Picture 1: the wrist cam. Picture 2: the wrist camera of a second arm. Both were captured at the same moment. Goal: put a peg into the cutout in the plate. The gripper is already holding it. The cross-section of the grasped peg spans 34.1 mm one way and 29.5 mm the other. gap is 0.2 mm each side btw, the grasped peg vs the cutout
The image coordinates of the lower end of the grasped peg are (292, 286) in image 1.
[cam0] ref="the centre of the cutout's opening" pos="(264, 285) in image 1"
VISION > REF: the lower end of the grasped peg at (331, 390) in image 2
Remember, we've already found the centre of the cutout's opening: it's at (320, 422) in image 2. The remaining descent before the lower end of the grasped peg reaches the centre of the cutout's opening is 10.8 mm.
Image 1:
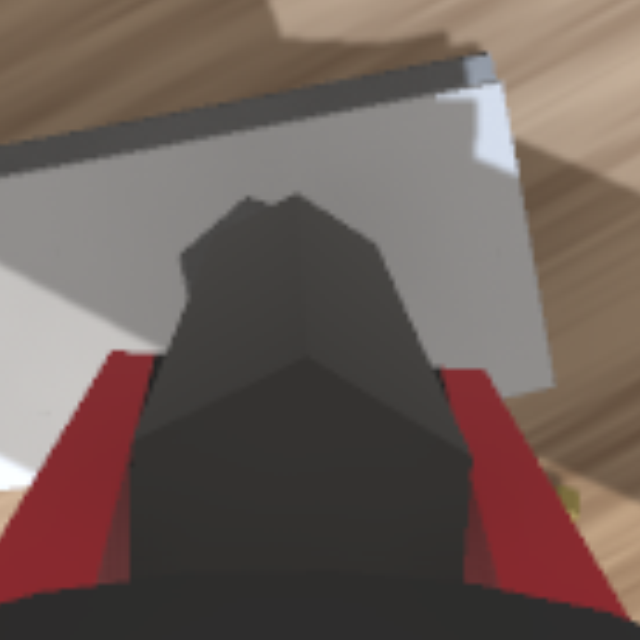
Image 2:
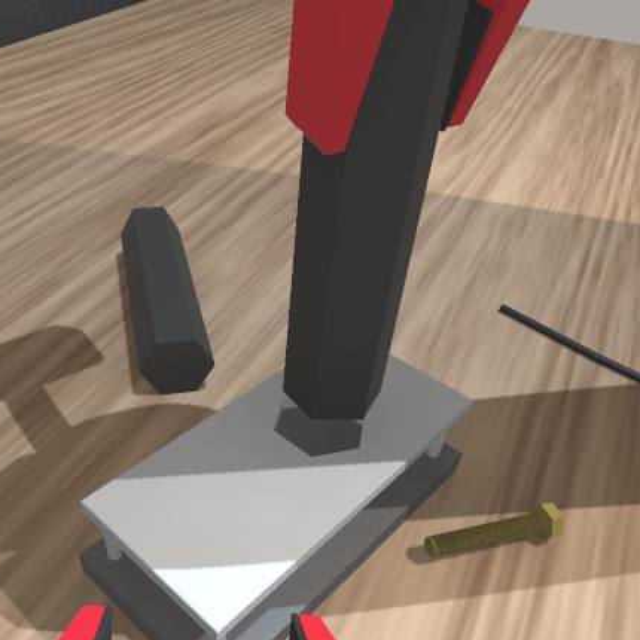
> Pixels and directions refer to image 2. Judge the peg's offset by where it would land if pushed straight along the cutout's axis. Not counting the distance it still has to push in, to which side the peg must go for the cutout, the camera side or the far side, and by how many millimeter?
To the camera side, 5 mm.

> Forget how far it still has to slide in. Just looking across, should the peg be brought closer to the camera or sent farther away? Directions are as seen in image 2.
closer

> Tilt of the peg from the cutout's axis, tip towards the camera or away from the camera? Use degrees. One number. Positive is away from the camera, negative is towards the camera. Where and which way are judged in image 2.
-1

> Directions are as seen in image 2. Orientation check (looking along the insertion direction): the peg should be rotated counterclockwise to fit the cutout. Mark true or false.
True

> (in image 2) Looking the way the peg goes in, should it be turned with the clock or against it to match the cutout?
Against it

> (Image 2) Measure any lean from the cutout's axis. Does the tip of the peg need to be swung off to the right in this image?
No.

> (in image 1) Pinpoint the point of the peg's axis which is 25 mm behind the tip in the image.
(293, 314)

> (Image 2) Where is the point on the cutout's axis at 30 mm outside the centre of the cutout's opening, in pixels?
(332, 355)

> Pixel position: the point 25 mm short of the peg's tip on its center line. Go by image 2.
(340, 330)

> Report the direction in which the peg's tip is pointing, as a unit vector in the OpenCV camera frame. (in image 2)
[-0.01, 0.71, 0.71]

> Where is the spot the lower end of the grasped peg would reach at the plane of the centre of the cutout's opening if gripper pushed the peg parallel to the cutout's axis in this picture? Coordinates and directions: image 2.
(327, 413)

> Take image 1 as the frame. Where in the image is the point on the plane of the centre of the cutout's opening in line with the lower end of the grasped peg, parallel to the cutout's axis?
(291, 274)

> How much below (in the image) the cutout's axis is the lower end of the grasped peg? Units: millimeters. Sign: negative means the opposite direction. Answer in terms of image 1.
-2

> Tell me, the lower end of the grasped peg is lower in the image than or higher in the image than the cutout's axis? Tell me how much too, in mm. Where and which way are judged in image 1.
2 mm higher
